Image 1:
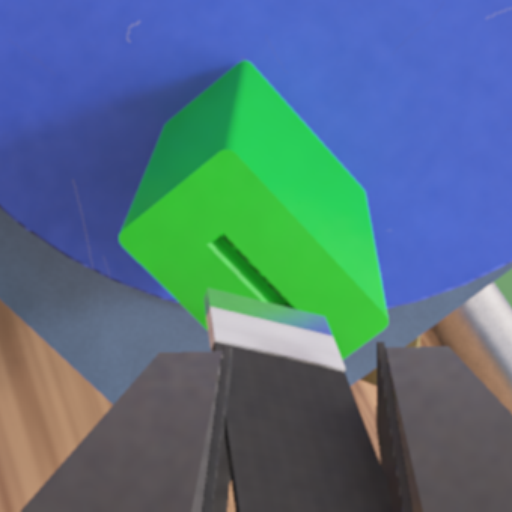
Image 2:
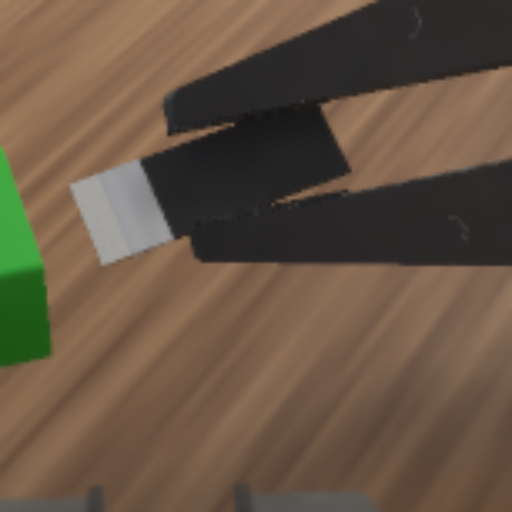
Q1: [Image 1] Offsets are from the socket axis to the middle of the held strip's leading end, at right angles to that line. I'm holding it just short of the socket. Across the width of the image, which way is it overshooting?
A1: To the right.
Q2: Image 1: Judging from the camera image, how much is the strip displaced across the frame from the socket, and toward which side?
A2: 1.1 mm toward the right
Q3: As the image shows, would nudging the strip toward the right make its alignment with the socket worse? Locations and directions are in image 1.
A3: Yes
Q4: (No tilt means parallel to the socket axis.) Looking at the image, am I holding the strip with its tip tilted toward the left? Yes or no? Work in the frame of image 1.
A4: Yes
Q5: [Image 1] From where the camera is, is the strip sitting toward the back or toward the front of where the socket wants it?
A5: front
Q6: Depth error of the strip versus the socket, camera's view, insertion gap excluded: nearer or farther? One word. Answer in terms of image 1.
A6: nearer
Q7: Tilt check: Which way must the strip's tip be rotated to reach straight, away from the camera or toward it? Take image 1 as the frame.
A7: The tip must be rotated 3.1° toward the camera.
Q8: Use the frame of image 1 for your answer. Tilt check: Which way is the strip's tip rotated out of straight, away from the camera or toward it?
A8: The tip is rotated 3.1° away from the camera.
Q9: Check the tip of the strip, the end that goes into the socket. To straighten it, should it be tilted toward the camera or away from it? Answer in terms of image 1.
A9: Toward the camera
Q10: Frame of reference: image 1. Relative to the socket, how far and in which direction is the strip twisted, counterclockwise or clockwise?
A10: It's twisted 29.9° counterclockwise.
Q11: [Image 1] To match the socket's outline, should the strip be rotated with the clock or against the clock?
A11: with
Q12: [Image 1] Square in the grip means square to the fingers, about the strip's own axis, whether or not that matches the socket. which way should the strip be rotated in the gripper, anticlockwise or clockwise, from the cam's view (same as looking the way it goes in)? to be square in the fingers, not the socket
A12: anticlockwise
